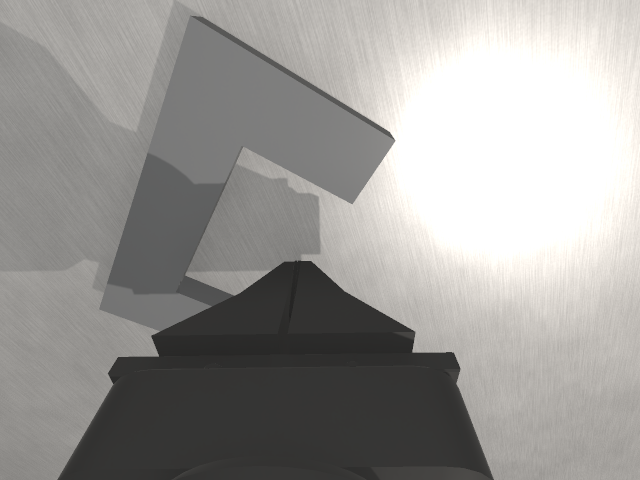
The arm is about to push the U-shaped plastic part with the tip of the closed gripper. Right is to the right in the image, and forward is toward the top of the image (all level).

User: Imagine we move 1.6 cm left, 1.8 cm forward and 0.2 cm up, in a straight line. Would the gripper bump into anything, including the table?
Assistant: No.

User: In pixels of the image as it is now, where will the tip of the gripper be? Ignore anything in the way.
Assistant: (254, 233)
